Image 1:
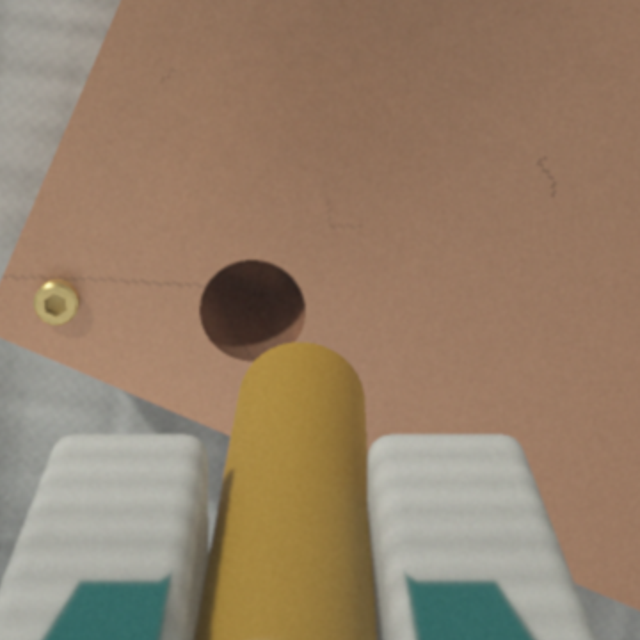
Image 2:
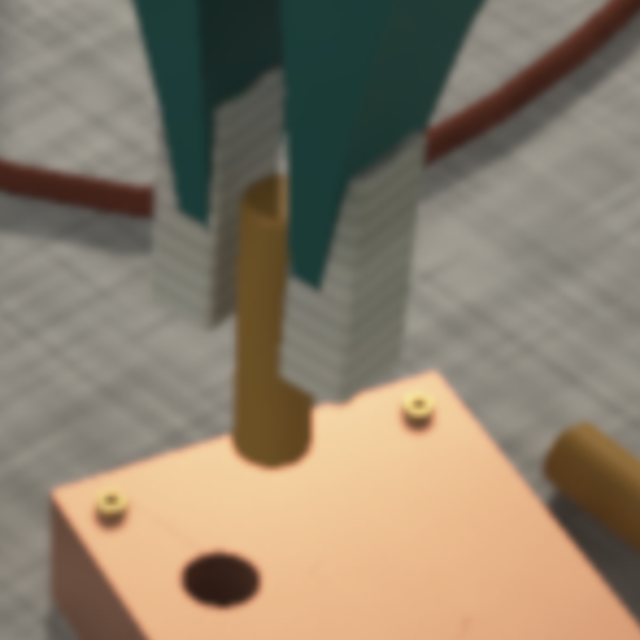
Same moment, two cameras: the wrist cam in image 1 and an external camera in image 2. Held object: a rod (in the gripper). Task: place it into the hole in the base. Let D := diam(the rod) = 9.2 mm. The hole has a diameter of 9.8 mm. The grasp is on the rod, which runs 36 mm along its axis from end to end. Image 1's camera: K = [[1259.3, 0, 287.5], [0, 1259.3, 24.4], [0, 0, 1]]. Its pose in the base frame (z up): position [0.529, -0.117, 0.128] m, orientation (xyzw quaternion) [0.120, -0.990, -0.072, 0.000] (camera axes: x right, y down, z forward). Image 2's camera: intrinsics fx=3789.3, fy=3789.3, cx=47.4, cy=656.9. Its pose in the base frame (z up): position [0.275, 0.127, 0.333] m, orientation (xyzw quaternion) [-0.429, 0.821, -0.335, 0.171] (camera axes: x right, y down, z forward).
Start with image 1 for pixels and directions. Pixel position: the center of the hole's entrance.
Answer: (252, 310)
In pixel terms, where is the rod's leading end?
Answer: (301, 399)
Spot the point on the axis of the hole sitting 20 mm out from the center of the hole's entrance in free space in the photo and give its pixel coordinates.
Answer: (240, 408)
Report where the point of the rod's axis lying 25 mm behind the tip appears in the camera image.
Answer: (288, 601)
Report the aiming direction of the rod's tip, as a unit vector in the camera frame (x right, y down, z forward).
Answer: [0.04, -0.14, 0.99]
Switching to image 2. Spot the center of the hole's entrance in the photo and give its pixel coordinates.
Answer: (220, 579)
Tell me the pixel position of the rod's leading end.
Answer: (271, 446)
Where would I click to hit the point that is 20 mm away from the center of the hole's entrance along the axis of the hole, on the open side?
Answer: (227, 455)
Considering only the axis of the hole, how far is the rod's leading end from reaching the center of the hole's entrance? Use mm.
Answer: 22.9 mm
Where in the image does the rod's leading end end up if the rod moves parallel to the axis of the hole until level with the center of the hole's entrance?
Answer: (262, 588)
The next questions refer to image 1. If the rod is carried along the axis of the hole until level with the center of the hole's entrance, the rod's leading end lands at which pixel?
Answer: (303, 289)
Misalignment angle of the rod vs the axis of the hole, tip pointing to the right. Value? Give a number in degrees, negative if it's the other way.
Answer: +1
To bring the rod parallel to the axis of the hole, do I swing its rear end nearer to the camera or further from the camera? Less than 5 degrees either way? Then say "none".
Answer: none
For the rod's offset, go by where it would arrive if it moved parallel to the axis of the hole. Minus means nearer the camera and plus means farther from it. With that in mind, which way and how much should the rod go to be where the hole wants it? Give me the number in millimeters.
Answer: +2.4 mm
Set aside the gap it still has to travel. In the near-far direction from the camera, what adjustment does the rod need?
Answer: Move it farther from the camera.
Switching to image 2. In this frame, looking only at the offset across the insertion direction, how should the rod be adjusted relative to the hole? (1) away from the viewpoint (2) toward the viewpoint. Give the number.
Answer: 1
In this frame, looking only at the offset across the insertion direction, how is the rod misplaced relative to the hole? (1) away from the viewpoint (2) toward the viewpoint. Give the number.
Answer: 2
